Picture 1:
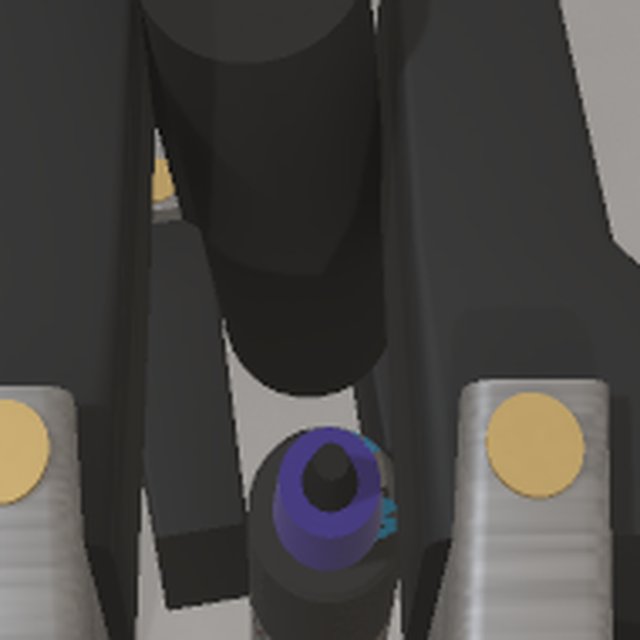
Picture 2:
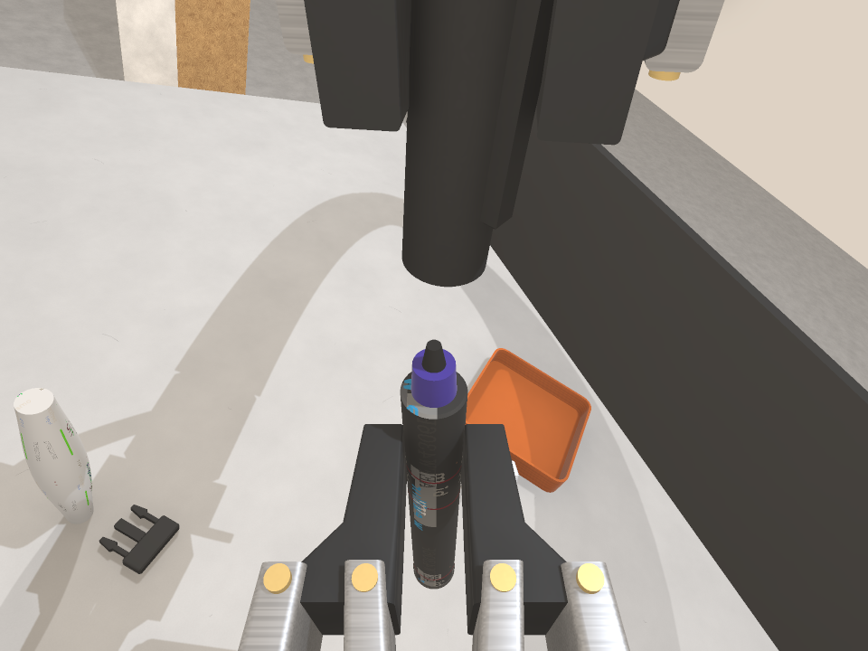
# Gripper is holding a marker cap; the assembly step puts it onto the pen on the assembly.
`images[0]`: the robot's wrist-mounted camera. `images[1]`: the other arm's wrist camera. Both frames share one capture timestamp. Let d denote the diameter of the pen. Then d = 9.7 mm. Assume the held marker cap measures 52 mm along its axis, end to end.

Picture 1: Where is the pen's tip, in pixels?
(331,461)
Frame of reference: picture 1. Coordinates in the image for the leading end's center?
(309,309)
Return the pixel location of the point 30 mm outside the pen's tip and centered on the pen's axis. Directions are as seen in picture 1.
(341,328)
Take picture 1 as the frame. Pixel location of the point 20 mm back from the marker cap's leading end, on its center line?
(291,199)
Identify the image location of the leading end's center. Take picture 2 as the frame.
(444,260)
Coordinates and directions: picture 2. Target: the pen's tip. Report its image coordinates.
(434,345)
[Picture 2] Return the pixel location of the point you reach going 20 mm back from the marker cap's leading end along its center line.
(458,133)
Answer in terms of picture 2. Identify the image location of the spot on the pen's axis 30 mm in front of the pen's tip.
(434,209)
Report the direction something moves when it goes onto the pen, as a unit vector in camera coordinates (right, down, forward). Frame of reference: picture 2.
[0.00, 0.70, 0.71]
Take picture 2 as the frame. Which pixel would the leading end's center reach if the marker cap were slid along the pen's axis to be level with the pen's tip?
(442,360)
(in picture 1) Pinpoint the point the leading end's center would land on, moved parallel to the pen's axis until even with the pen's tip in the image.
(305,414)
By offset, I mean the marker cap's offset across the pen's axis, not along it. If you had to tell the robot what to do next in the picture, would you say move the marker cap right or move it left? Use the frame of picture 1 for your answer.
I'd say move it right.
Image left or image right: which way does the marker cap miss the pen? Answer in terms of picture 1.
Image left
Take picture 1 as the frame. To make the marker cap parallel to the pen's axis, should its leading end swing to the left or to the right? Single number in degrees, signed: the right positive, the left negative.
-4.3
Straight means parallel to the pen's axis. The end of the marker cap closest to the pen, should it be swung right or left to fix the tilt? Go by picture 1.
It should be swung left.
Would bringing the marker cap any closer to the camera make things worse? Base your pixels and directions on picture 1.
No
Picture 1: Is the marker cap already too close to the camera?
No
